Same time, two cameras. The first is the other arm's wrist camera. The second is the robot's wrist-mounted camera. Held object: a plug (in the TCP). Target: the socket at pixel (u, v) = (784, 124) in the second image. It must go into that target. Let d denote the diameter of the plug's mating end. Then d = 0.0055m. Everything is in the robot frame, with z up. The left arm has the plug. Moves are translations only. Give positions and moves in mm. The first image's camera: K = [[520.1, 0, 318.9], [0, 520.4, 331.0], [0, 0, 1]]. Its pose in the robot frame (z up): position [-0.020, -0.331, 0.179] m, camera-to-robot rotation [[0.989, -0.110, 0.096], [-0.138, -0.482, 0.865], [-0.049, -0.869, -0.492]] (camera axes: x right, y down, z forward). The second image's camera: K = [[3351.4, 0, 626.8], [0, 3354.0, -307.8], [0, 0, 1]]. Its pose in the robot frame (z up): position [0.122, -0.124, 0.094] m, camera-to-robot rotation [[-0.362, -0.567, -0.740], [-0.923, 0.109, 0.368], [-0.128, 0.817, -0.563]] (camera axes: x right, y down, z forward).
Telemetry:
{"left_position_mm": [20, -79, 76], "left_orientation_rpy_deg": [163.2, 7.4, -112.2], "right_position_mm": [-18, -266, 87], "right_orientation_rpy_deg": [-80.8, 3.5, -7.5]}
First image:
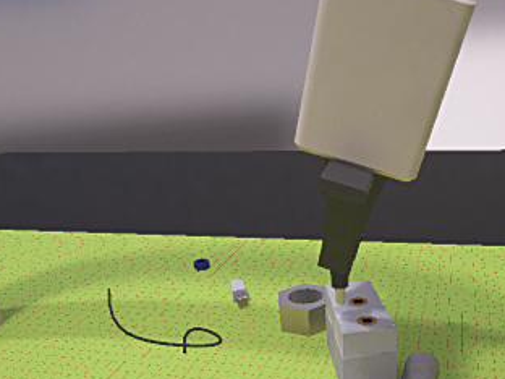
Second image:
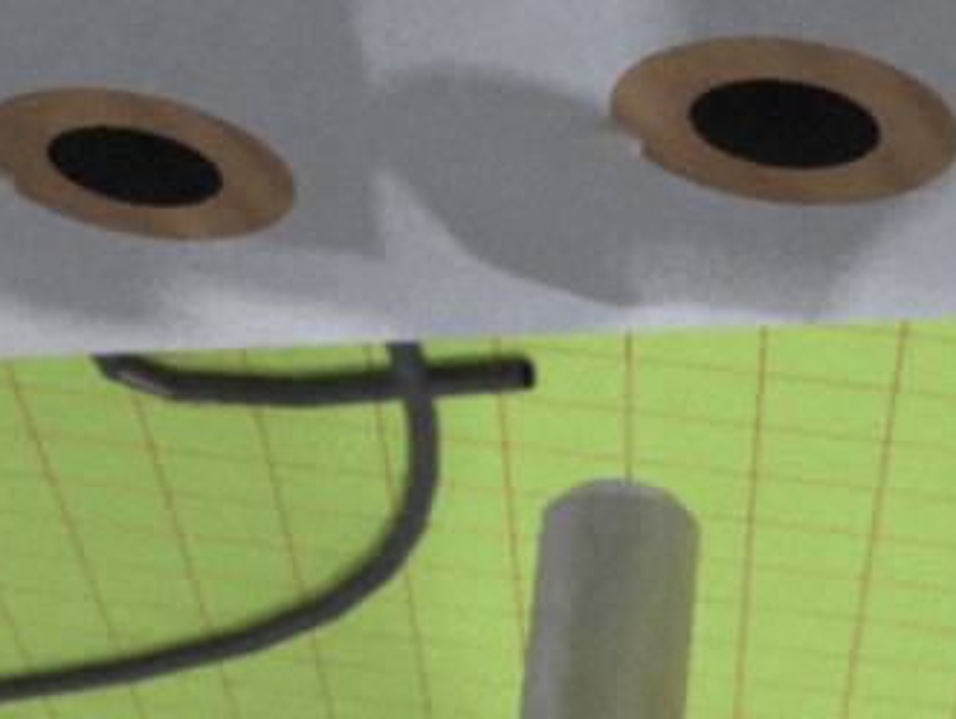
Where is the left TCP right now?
[20, -79, 76]
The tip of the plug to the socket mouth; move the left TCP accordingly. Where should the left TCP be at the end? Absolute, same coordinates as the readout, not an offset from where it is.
[32, -88, 69]
